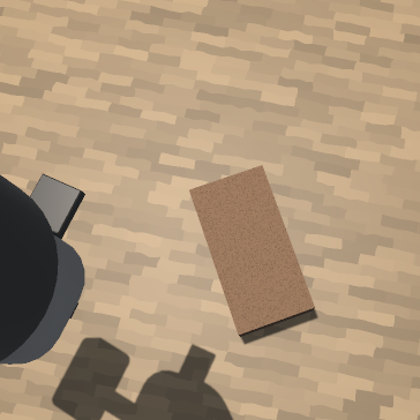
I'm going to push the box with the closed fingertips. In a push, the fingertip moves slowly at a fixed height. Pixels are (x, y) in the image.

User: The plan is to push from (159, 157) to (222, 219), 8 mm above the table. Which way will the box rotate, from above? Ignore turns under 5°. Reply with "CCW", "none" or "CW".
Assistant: none
